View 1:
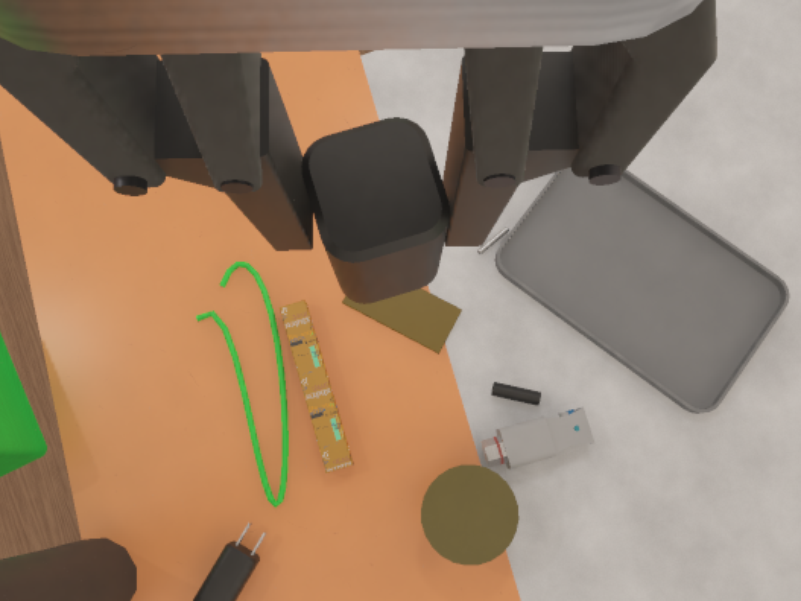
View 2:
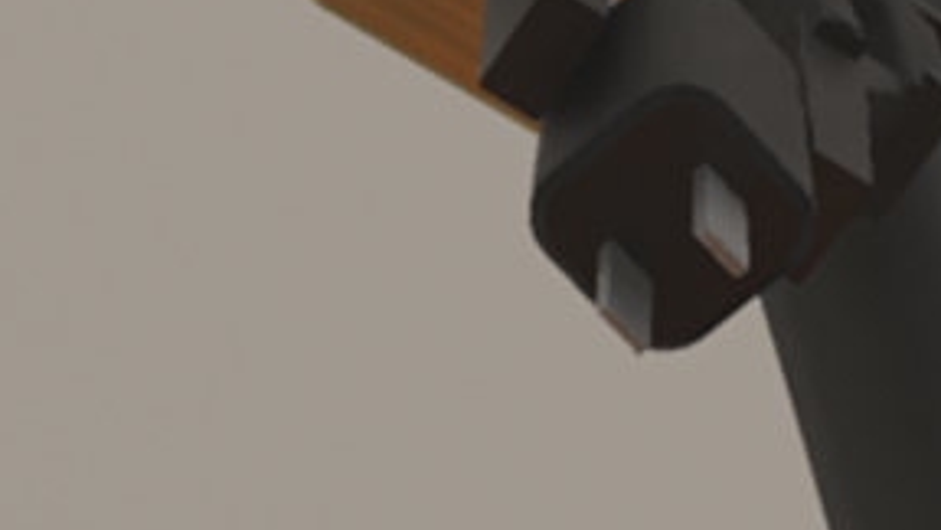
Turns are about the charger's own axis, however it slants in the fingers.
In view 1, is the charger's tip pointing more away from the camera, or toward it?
away
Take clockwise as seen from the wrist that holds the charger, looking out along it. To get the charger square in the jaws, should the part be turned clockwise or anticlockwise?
clockwise
